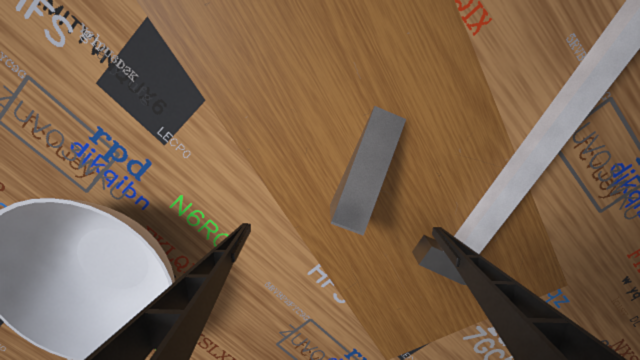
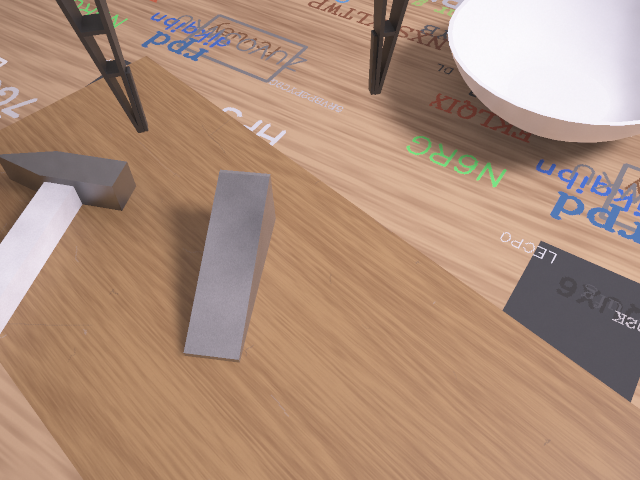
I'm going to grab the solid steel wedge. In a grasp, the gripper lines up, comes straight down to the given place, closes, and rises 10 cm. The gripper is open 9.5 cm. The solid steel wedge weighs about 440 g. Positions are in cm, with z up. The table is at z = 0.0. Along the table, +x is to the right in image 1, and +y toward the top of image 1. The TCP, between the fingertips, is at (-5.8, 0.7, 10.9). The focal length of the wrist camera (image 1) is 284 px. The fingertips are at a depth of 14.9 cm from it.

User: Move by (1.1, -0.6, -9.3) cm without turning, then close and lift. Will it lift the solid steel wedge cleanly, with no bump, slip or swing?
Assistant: Yes
